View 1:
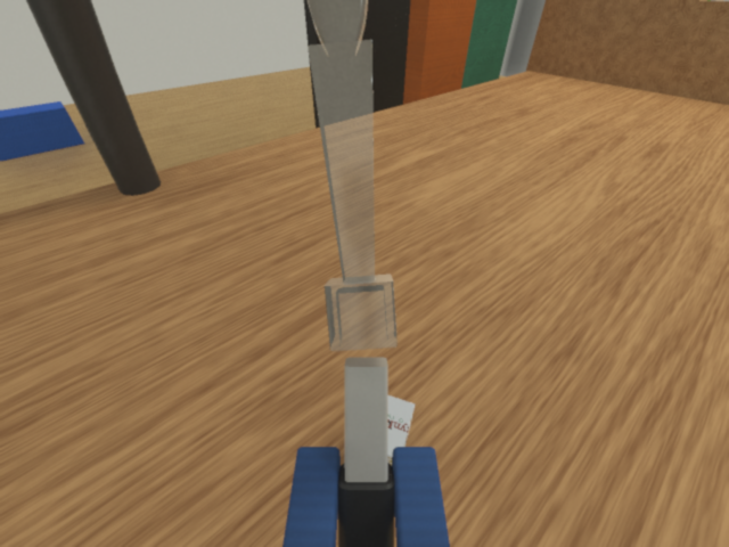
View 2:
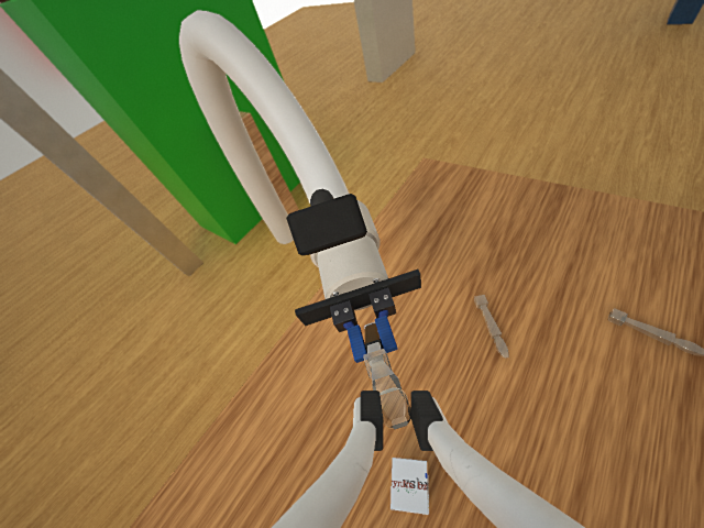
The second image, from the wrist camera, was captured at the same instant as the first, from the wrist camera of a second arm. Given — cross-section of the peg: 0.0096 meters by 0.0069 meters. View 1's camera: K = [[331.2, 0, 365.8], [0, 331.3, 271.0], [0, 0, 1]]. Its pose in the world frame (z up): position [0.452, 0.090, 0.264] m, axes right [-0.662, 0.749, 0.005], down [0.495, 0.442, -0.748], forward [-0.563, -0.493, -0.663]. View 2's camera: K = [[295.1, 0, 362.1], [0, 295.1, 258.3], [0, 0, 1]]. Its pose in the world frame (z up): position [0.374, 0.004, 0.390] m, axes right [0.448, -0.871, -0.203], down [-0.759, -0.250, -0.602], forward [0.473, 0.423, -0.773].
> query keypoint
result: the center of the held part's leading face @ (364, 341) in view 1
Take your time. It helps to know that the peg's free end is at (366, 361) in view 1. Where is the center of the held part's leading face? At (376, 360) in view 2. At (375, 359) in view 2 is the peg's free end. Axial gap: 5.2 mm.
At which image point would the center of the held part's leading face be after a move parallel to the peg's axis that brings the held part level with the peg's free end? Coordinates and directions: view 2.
(375, 357)

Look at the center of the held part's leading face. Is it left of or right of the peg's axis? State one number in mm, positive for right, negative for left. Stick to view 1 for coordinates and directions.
-0.4

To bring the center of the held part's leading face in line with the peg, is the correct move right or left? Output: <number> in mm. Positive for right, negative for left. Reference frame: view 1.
0.4

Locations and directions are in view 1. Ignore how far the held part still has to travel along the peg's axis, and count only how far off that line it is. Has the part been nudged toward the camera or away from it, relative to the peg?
Toward it

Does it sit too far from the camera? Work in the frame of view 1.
No.

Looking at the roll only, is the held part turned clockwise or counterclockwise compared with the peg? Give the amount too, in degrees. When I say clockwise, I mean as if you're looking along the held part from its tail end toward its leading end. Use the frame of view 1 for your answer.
1 deg clockwise

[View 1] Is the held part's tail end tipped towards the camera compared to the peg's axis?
Yes

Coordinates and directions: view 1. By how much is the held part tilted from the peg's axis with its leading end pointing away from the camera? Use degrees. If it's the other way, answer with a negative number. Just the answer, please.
5

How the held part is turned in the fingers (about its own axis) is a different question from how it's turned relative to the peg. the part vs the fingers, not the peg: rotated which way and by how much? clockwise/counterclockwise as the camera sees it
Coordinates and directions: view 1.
counterclockwise, 17°

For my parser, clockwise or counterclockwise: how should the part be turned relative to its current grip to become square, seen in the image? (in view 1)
clockwise

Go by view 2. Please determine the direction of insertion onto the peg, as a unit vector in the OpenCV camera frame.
[0.00, 0.00, 1.00]

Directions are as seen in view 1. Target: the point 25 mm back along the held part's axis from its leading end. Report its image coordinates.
(355, 228)

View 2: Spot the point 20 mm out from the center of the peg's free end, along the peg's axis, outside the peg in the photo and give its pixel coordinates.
(377, 371)

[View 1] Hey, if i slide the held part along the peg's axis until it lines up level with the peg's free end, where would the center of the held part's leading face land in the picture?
(364, 363)

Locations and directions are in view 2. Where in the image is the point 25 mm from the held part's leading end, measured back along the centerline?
(380, 371)

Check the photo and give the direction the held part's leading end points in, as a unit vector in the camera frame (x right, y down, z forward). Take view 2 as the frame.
[-0.05, 0.10, 0.99]

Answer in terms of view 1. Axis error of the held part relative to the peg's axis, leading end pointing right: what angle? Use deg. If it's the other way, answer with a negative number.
4

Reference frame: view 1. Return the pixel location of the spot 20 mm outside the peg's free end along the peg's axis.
(366, 274)
